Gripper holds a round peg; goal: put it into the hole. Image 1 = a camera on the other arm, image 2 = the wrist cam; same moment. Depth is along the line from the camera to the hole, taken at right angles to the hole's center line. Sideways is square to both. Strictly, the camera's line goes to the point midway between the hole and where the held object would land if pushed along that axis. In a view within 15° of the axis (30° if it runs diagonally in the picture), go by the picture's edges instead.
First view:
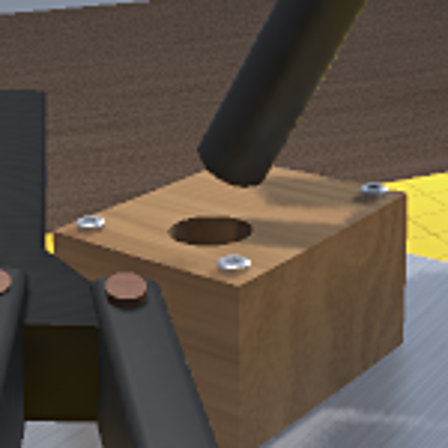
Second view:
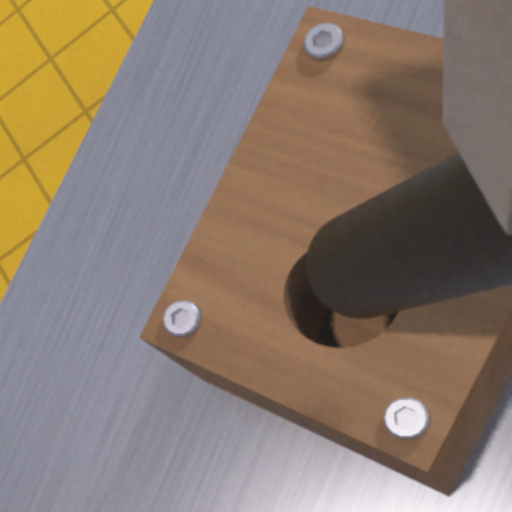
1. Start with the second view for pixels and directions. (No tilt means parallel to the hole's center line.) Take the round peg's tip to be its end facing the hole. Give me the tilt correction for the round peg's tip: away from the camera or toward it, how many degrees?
Toward the camera, 22.2°
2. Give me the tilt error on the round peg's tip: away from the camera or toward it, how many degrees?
Away from the camera, 22.2°
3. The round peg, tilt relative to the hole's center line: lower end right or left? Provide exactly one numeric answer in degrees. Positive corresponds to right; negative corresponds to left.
-21.4
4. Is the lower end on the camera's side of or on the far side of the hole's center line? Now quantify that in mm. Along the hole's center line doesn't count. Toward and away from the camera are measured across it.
Camera's side, 2.1 mm
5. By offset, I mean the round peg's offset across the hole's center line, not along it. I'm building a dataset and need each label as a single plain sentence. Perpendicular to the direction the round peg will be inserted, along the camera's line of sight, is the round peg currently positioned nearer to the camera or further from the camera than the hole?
It is positioned nearer to the camera.
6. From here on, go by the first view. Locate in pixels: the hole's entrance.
[210, 230]
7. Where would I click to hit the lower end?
[228, 167]
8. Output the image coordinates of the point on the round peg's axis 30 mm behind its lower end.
[297, 43]
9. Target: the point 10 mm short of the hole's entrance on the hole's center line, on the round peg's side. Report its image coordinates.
[209, 183]
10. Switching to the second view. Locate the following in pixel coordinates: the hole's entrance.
[341, 292]
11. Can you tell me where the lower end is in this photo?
[356, 266]
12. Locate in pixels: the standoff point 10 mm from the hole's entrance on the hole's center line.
[329, 274]
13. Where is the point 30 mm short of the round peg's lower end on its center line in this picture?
[461, 227]
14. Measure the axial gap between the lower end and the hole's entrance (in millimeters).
13.6 mm
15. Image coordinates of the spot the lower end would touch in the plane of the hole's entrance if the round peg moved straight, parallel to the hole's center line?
[370, 292]
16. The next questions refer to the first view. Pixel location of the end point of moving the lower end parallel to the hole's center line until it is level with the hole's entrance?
[229, 232]
